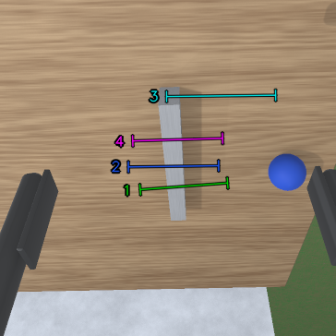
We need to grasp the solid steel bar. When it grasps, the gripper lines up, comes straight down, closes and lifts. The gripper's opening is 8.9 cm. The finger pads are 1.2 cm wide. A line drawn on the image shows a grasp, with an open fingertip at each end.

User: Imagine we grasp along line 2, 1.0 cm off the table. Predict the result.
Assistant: It's held firmly, and lifts cleanly.
